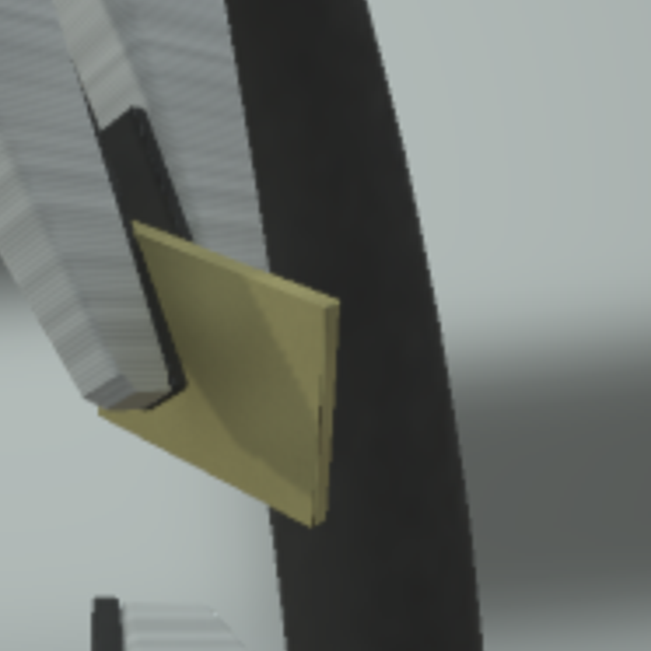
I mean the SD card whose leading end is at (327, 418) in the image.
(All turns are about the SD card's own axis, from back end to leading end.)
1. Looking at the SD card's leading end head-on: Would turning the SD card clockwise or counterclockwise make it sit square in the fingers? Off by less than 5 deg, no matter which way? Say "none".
clockwise
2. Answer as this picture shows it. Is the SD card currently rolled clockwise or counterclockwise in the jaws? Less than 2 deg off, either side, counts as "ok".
counterclockwise
